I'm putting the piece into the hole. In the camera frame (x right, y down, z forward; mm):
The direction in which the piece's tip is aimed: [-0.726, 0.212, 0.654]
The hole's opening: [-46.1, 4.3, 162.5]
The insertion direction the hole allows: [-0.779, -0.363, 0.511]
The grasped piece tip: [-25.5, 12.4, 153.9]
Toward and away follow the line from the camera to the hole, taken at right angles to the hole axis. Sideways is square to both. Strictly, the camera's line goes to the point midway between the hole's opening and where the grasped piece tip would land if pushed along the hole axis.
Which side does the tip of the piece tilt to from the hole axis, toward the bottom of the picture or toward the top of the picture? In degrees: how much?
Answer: Down, 26.1 degrees

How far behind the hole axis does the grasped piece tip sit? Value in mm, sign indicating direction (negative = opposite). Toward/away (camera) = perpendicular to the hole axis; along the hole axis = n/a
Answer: 3.6

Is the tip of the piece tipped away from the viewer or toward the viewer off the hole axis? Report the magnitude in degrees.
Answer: Away, 23.6 degrees

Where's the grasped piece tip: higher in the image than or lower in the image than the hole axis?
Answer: Higher
